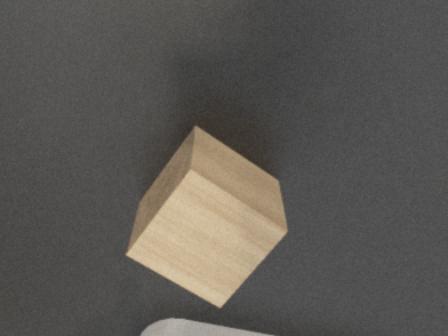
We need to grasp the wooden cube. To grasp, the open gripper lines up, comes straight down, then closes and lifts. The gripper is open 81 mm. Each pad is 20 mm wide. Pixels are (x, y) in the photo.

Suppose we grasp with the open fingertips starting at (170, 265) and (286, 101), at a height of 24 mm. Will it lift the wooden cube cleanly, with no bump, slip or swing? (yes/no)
yes
